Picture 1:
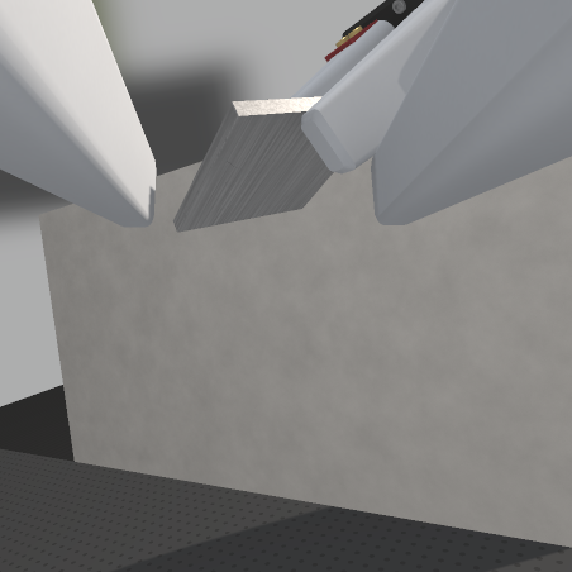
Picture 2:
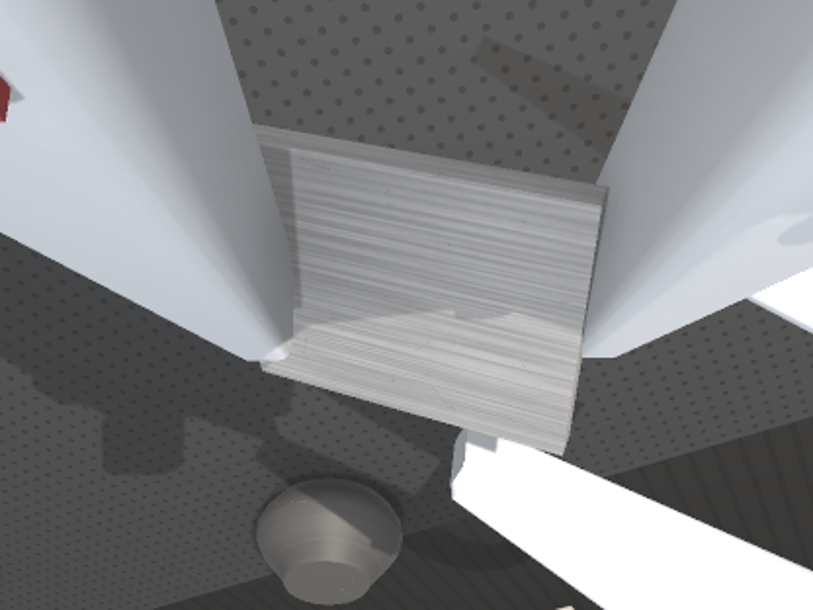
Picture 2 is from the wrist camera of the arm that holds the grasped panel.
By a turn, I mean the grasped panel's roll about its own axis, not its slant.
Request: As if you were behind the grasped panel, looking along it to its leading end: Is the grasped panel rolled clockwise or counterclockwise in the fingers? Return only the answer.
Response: Clockwise
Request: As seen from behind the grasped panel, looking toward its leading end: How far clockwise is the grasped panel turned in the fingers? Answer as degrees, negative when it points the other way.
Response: 22
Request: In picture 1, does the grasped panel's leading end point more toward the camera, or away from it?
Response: Toward
